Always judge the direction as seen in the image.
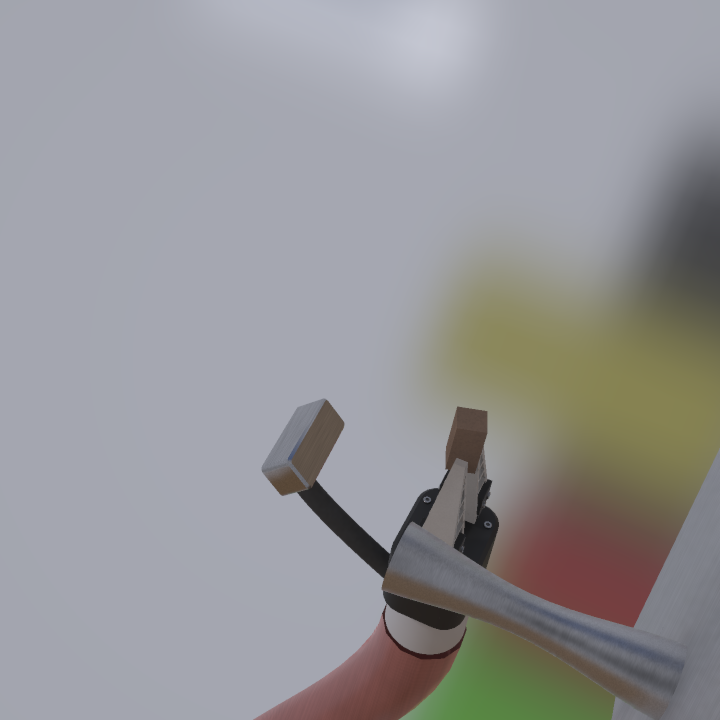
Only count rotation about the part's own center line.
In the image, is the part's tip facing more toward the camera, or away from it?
toward

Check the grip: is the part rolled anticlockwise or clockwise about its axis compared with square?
anticlockwise
